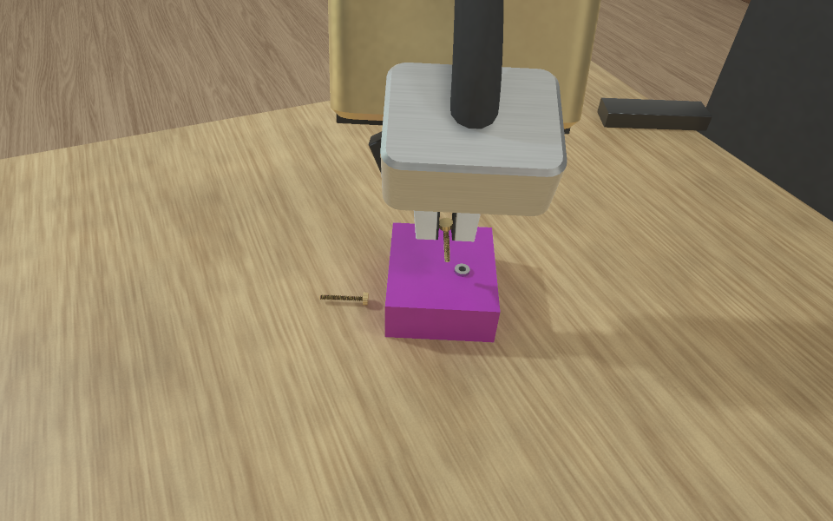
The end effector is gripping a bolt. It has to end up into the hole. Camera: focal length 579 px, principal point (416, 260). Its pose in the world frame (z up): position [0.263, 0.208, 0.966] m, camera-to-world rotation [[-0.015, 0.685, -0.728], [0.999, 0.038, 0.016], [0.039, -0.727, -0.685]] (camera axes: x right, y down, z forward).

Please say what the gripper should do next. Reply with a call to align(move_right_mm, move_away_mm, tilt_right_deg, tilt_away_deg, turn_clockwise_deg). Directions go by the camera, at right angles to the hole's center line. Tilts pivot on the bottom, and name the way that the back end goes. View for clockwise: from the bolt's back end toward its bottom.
align(8.4, 6.0, 6, 3, 0)

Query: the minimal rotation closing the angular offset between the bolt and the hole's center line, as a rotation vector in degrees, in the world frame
[-6, -3, 0]

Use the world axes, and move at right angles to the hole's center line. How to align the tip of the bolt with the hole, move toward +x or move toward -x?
-x

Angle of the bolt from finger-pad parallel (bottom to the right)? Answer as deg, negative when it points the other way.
+6

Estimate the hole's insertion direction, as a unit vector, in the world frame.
[0.00, 0.00, -1.00]

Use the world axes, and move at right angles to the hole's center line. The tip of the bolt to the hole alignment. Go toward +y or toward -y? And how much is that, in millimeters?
+y, 9.0 mm
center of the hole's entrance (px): (462, 268)
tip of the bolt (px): (447, 260)
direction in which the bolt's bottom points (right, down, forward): [0.07, 0.69, 0.72]
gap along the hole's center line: 10.3 mm
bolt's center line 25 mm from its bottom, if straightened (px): (451, 223)
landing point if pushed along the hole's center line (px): (445, 274)
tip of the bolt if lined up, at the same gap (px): (464, 254)
